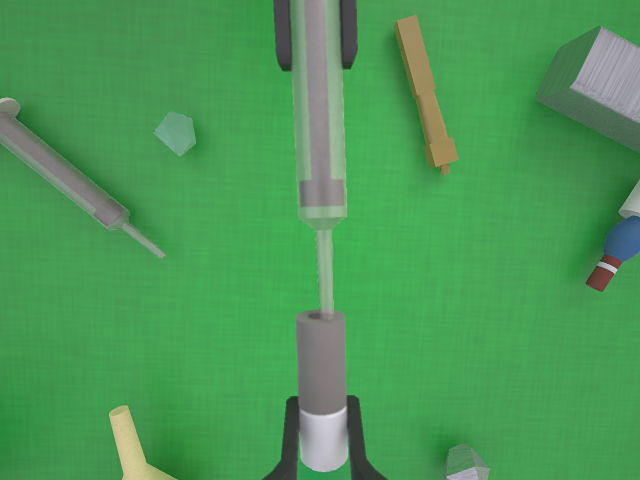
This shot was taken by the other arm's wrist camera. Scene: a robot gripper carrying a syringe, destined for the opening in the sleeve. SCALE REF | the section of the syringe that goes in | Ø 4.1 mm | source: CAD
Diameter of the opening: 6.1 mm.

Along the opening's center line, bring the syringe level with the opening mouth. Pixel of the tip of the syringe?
(326, 318)

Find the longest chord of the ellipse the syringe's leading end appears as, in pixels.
14 px

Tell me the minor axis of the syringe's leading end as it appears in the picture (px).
4 px

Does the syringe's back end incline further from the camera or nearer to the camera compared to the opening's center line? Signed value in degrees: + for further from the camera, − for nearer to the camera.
0

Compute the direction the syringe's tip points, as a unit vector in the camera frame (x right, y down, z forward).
[0.04, 0.99, 0.10]

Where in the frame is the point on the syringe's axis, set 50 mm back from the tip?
(318, 104)

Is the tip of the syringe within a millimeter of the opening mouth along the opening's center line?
yes

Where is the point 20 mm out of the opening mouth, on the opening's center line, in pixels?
(317, 235)

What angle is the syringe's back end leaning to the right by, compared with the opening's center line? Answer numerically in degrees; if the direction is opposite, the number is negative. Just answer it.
-1

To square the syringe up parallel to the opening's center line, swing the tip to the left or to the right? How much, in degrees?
left, 1°

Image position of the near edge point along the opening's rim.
(320, 319)

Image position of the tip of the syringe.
(326, 317)

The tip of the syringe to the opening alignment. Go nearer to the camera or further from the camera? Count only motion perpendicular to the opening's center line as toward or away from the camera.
further

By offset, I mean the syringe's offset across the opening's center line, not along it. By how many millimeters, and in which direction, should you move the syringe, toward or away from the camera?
2.1 mm away from the camera

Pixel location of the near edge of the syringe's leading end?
(326, 319)

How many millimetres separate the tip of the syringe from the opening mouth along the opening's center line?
0.2 mm

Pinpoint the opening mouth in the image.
(320, 315)

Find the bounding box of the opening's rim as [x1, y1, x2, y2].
[307, 312, 332, 319]
